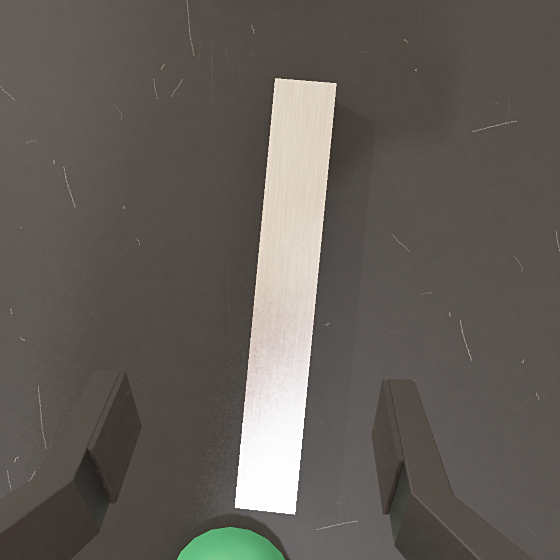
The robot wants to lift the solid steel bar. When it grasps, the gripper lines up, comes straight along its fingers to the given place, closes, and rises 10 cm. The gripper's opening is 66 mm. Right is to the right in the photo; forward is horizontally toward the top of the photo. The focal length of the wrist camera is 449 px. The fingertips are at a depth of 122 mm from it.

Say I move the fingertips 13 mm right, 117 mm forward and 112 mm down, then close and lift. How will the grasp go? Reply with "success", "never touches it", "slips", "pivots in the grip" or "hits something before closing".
slips

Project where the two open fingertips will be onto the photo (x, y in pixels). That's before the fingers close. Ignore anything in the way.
(235, 114) and (363, 116)

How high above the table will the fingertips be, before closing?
29 mm
